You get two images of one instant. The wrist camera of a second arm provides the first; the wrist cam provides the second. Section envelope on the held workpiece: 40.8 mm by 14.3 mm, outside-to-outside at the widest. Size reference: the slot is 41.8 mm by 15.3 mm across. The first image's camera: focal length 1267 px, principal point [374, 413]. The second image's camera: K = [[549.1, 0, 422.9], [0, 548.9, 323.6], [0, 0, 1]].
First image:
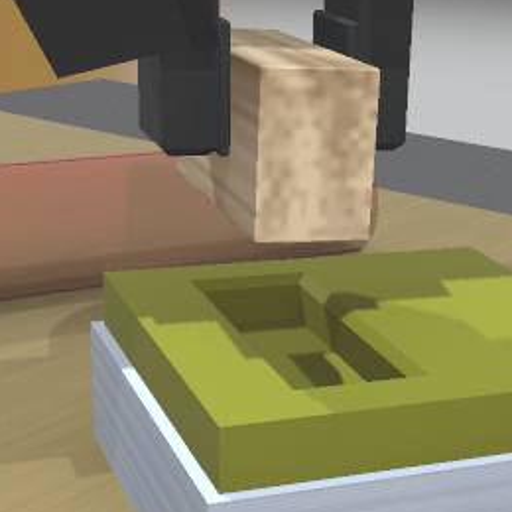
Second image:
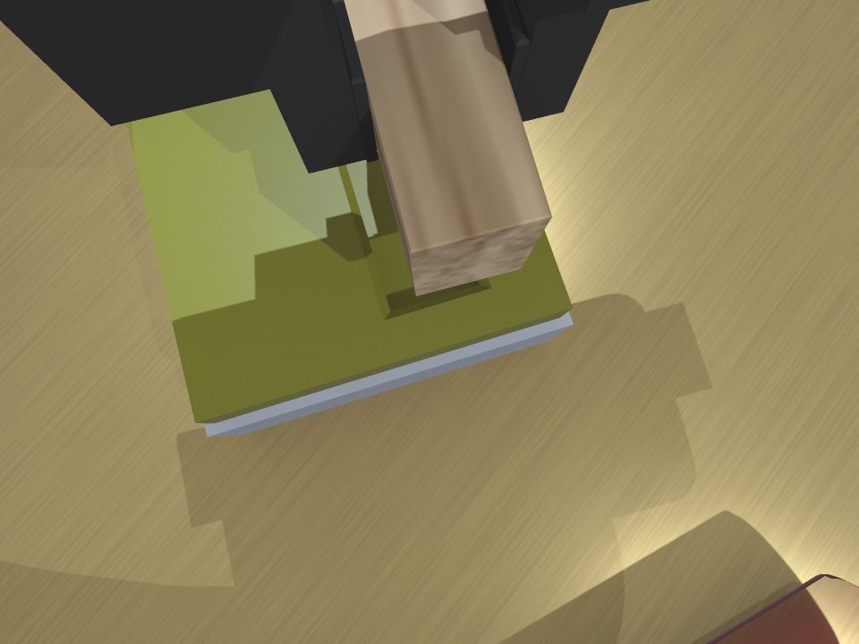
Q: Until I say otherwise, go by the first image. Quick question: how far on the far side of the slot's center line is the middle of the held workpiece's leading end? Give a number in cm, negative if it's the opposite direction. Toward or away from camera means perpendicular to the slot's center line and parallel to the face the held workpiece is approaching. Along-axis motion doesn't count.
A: 0.19
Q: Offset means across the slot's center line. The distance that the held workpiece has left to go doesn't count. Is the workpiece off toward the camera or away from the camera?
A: away from the camera
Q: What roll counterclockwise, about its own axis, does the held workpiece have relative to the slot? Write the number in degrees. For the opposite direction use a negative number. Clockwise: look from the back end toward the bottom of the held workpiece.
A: -2
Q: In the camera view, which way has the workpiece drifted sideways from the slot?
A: To the left
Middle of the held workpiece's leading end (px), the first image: [264, 203]
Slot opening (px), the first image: [299, 323]
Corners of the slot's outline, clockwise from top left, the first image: [201, 282], [298, 275], [414, 372], [299, 384]
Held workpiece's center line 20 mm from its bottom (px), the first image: [270, 47]
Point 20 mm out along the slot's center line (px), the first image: [303, 178]
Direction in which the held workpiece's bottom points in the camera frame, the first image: [-0.07, 0.93, 0.37]
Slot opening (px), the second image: [398, 179]
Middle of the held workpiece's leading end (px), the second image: [429, 143]
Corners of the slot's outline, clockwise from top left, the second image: [321, 83], [405, 60], [480, 282], [389, 309]
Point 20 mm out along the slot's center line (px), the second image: [391, 113]
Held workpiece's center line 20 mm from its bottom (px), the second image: [427, 49]
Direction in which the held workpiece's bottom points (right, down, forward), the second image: [0.02, 0.16, 0.99]
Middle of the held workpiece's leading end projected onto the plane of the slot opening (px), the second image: [428, 191]
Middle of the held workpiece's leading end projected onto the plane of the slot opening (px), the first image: [262, 317]
